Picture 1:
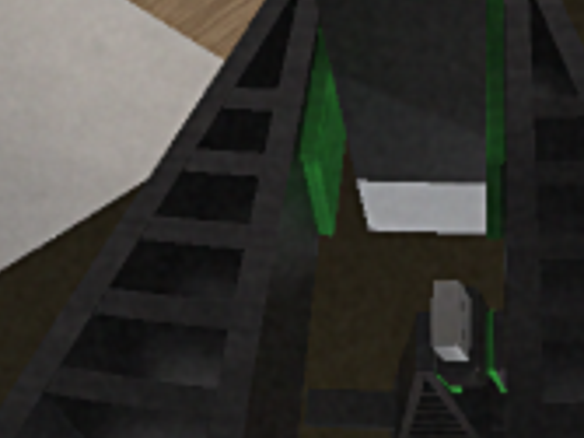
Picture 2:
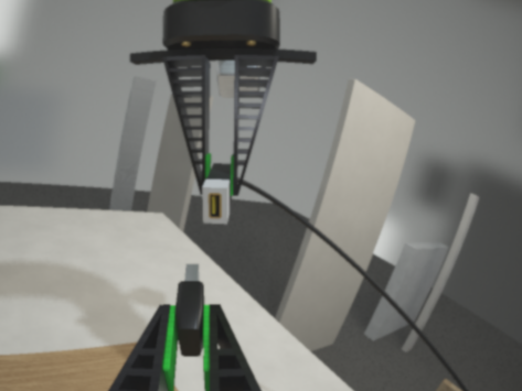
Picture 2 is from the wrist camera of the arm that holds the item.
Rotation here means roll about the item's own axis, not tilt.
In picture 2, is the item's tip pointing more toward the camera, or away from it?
Away
